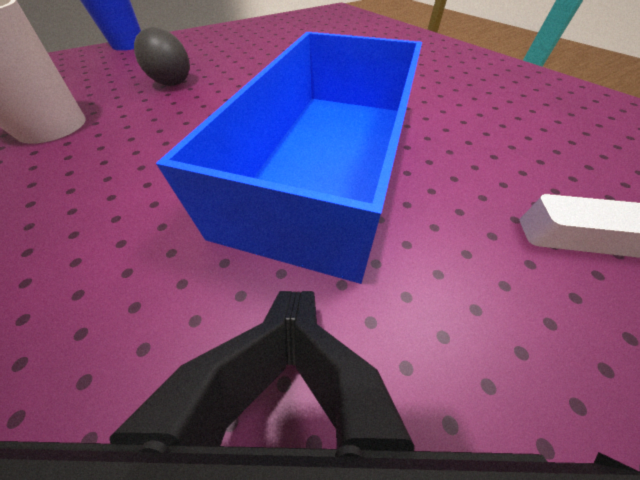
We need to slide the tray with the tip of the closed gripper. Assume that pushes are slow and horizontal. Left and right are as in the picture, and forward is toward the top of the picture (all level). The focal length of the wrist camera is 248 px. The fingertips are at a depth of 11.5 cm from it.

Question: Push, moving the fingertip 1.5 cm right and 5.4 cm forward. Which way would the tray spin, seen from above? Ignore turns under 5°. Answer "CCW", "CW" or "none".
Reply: none

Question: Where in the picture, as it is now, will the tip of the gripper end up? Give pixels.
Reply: (328, 221)
